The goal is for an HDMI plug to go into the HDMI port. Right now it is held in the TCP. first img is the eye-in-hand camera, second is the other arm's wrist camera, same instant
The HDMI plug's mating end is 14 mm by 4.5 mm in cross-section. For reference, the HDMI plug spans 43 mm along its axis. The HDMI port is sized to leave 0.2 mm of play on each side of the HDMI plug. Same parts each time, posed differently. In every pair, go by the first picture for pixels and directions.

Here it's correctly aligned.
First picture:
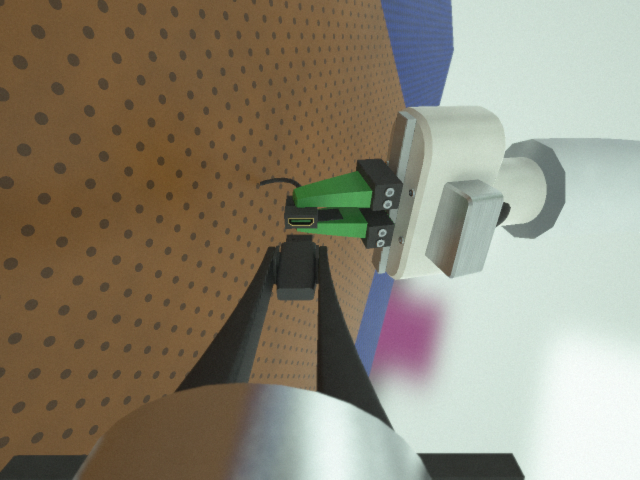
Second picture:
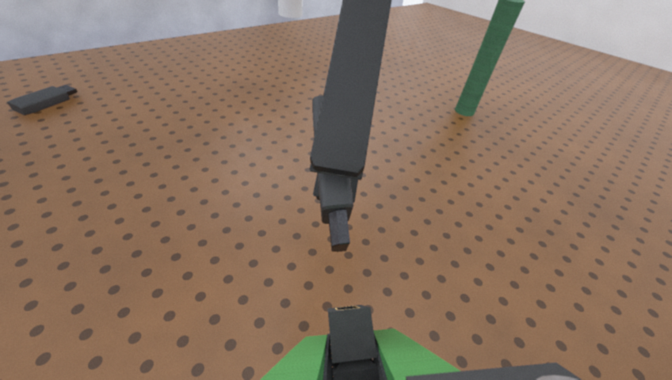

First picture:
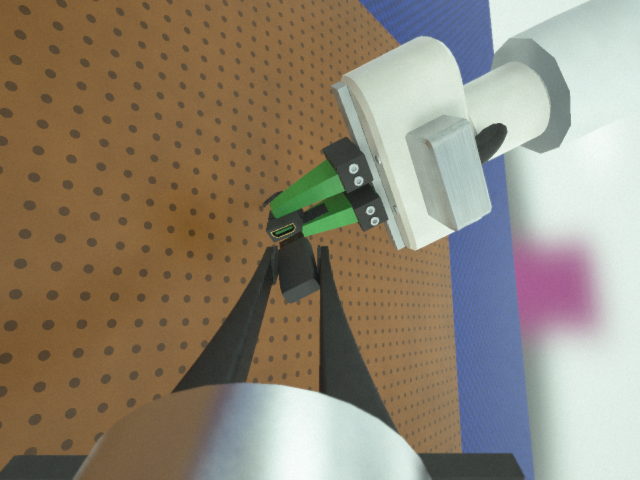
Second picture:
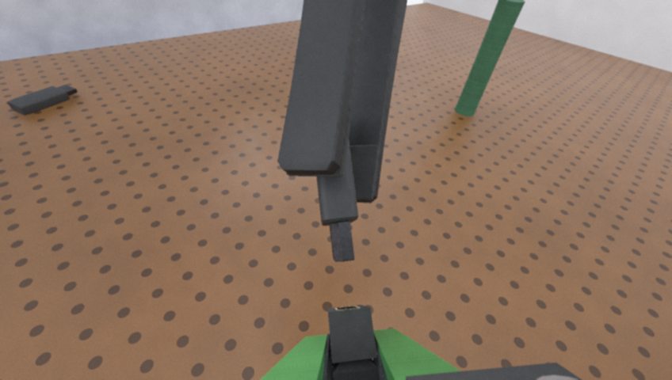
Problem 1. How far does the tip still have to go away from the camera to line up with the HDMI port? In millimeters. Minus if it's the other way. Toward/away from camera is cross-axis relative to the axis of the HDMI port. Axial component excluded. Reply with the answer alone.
3.6

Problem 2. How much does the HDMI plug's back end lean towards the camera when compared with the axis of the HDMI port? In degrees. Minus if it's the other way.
4.9
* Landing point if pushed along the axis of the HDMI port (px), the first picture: [293, 227]

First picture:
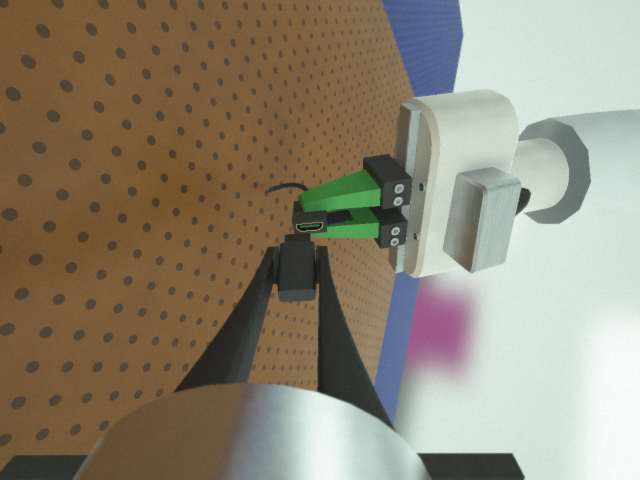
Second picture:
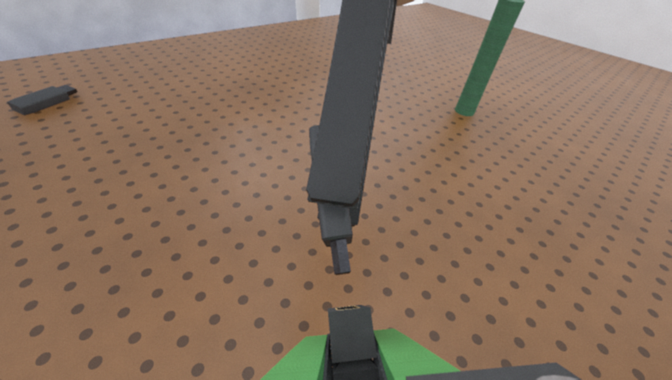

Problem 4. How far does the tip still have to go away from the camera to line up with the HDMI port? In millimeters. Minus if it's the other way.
-0.8

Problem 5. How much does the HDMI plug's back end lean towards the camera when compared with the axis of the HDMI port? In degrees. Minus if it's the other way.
-1.9
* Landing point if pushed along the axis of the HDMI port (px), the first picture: [298, 227]
